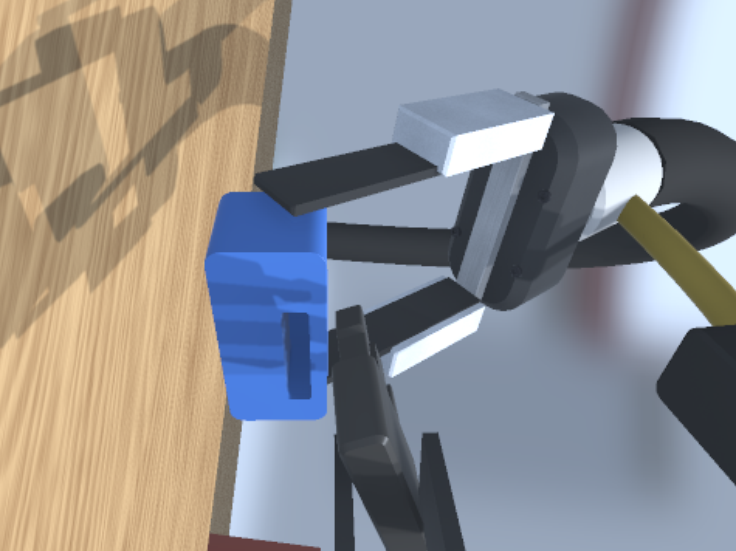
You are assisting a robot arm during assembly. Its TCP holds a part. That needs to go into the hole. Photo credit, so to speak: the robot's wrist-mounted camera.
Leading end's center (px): (365, 354)
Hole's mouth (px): (297, 359)
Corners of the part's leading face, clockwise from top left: (334, 311), (360, 303), (393, 392), (370, 398)
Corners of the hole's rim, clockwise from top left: (280, 312), (308, 312), (311, 399), (286, 399)
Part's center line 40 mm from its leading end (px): (387, 497)
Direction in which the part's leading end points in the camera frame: [-0.08, -0.53, 0.84]
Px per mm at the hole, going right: 3.7
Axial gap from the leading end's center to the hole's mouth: 5.9 mm
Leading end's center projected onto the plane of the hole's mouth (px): (364, 336)
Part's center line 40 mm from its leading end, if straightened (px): (374, 511)
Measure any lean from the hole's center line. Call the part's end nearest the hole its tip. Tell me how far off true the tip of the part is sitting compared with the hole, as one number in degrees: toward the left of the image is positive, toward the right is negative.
3°
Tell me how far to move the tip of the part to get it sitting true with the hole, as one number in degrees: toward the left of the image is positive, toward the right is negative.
-3°
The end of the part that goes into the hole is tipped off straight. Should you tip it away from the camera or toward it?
toward
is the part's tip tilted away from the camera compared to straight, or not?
yes
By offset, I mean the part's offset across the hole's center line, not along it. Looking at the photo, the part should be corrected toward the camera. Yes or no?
No
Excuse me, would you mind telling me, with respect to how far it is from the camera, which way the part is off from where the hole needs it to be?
Too near the camera
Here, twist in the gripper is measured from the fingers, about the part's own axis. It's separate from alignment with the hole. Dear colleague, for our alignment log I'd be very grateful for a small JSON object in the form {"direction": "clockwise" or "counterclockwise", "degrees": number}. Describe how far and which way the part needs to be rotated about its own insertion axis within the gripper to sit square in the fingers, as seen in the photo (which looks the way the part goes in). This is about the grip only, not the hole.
{"direction": "clockwise", "degrees": 17}
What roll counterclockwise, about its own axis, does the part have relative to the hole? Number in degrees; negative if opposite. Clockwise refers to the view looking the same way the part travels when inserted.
18
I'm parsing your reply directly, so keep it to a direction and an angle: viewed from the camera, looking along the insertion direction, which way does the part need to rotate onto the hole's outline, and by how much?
clockwise 18°
